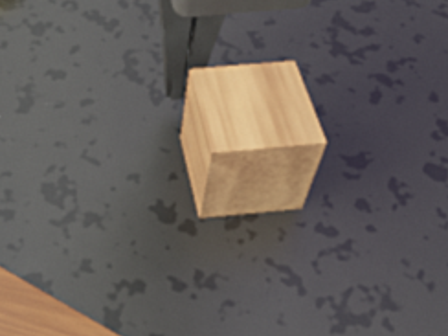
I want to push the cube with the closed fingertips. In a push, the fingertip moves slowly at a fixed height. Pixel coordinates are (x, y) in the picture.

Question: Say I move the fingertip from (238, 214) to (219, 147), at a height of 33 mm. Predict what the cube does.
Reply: It slides, and turns clockwise by about 15° (seen from above).
